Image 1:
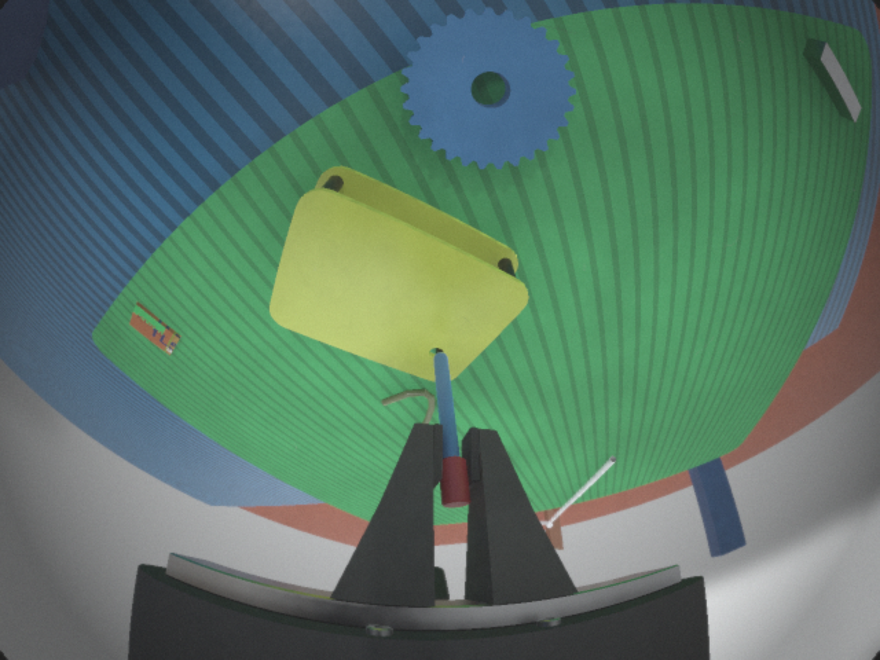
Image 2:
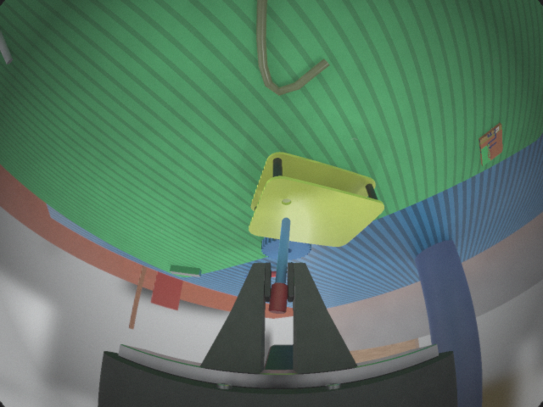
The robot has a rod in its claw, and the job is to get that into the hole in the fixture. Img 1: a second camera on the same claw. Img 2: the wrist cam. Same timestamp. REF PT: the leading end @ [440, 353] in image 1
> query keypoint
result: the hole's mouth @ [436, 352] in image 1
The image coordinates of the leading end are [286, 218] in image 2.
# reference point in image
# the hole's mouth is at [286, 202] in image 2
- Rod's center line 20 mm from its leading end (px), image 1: [445, 407]
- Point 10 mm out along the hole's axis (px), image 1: [436, 375]
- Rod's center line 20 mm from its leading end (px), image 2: [283, 252]
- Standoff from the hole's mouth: 5.9 mm
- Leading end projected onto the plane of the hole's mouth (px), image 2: [286, 209]
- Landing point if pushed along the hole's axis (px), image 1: [440, 340]
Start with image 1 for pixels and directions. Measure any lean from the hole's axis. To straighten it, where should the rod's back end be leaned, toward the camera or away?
It should be leaned toward the camera.
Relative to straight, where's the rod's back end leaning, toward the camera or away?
It's leaning away from the camera.
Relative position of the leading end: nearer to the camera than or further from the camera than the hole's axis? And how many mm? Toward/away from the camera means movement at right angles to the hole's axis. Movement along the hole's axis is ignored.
6.3 mm nearer
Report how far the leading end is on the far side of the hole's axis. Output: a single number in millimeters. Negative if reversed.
-6.3
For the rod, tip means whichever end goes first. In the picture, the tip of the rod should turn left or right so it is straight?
right
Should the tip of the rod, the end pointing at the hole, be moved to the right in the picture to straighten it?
Yes
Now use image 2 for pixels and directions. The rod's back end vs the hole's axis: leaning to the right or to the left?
Left
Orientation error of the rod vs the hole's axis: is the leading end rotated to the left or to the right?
Right
